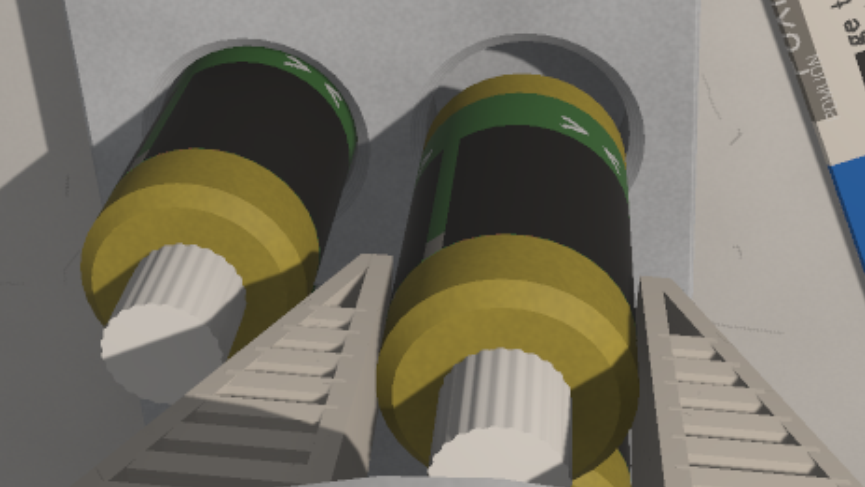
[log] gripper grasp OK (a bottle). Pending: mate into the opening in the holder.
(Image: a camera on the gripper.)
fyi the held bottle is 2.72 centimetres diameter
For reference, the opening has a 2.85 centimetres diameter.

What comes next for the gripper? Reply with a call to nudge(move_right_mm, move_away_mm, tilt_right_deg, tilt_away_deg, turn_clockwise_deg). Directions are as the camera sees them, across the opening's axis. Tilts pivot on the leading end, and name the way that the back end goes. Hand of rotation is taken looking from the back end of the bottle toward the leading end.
nudge(0.2, 0.3, 0, 0, 0)
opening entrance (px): (526, 141)
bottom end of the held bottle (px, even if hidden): (524, 158)
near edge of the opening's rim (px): (533, 47)
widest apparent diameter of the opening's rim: 206 px
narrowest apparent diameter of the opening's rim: 181 px
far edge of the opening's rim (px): (520, 228)
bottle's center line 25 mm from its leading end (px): (516, 259)
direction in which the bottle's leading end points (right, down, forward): [0.07, -0.45, 0.89]
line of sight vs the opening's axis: 28°
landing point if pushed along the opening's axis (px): (525, 139)
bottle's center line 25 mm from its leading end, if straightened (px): (516, 259)
